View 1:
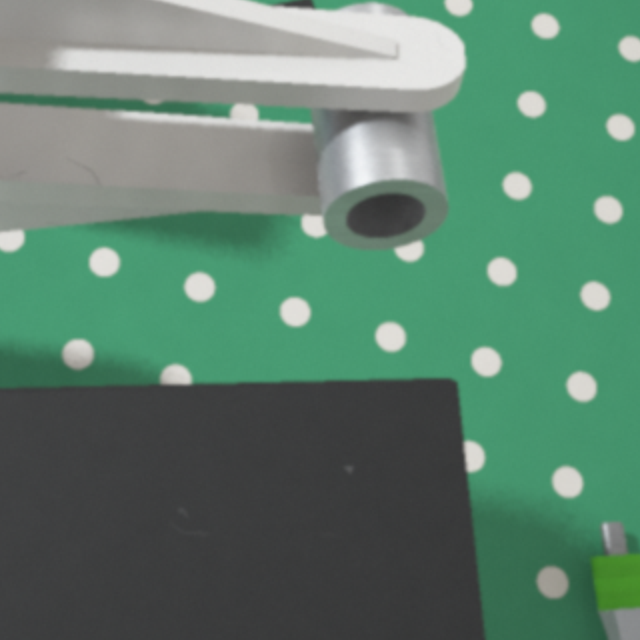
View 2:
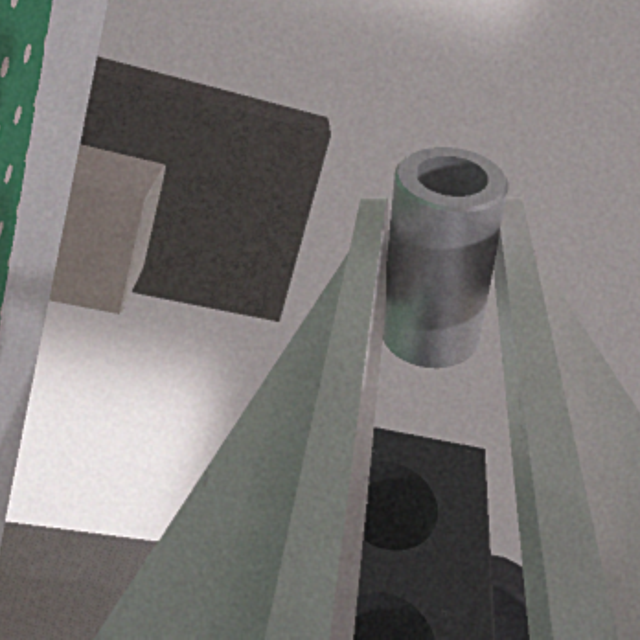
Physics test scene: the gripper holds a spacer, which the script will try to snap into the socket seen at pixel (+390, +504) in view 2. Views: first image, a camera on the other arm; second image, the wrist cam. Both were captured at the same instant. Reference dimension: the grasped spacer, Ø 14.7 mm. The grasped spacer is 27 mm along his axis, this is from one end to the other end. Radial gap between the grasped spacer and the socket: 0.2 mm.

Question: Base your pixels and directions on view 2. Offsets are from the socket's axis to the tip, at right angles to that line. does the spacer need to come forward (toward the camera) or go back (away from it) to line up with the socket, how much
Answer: forward, 11.7 mm

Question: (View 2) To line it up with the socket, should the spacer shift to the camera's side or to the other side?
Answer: the camera's side

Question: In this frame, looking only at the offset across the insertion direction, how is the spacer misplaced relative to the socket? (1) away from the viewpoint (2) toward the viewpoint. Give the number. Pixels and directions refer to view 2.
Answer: 1

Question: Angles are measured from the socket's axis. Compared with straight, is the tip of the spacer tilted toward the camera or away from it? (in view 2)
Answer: The tip is tilted 3° away from the camera.

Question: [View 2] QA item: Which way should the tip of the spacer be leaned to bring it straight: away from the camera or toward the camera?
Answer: The tip should be leaned 3° toward the camera.

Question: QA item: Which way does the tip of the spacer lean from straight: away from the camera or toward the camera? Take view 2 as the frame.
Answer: The tip leans 3° away from the camera.

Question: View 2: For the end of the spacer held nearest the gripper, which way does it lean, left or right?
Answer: left

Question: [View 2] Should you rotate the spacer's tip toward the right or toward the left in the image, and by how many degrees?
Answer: Toward the left, 10°

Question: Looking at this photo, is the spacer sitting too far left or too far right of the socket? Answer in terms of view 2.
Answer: It's sitting too far left.

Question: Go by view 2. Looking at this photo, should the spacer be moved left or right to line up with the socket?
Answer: It should be moved right.

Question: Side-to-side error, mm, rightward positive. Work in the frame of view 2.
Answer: -4.3 mm
